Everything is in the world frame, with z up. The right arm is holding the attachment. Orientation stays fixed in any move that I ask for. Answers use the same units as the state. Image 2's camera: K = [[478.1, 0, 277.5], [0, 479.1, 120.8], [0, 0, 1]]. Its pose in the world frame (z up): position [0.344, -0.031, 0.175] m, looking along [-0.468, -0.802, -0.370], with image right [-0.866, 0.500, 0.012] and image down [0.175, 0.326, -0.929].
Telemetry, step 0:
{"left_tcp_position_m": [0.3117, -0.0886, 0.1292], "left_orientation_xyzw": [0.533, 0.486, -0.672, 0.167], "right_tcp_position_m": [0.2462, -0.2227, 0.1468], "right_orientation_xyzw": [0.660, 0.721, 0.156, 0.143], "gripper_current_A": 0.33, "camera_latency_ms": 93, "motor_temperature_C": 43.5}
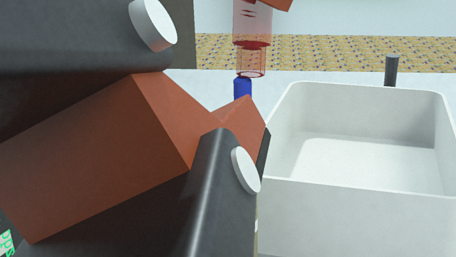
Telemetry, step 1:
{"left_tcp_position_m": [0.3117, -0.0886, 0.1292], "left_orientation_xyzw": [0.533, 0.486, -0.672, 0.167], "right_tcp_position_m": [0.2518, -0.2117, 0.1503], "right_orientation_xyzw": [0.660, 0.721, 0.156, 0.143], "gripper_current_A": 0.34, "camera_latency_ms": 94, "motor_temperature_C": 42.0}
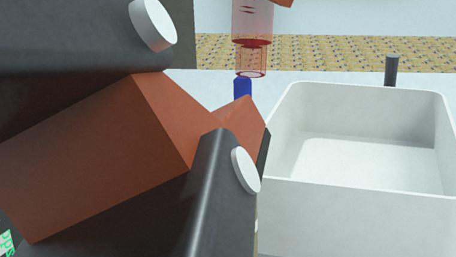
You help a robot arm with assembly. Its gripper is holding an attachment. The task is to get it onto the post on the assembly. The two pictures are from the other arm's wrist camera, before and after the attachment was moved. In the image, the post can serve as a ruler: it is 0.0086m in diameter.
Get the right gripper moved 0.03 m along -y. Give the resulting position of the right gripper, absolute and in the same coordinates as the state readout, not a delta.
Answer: [0.2518, -0.2417, 0.1503]
